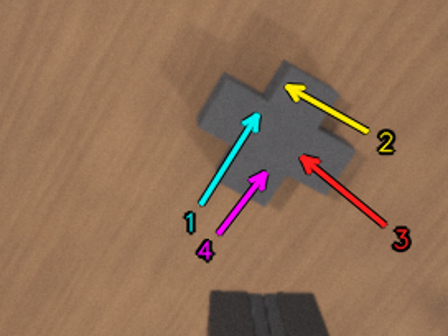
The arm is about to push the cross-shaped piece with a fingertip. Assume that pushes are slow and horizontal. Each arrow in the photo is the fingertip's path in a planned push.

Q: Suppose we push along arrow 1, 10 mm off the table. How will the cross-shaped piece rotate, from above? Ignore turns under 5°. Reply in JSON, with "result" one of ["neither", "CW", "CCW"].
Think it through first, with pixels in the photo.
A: The push goes from (201, 203) to (256, 115).
In the photo, it goes mostly up.
The center of mass is at (274, 133).
The push's line passes left of the center of mass.
Pushing up, left of the center of mass, turns it clockwise.
Answer: {"result": "CW"}
